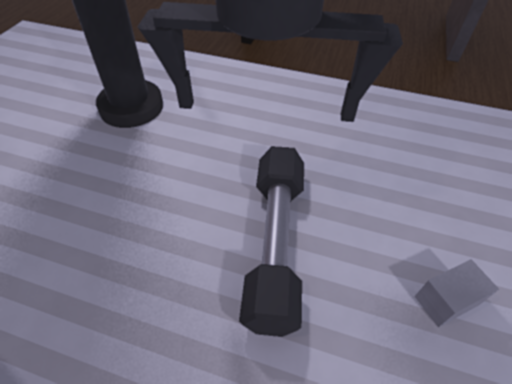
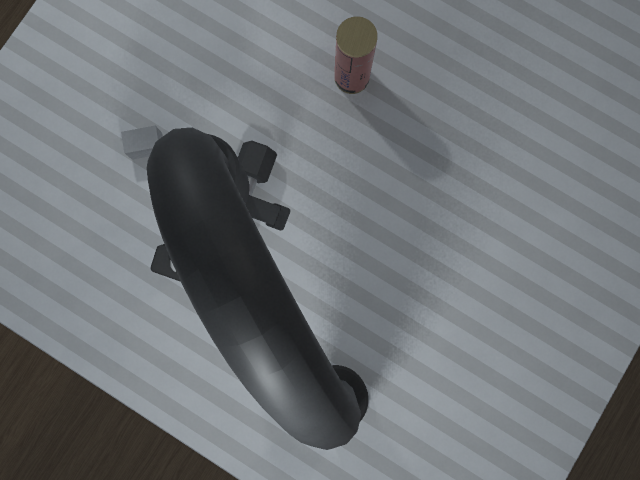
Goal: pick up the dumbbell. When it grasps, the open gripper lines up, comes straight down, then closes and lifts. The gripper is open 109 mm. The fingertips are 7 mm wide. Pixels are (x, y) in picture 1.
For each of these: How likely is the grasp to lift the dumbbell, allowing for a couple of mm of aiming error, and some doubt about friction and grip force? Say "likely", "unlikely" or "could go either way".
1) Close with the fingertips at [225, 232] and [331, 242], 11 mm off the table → likely
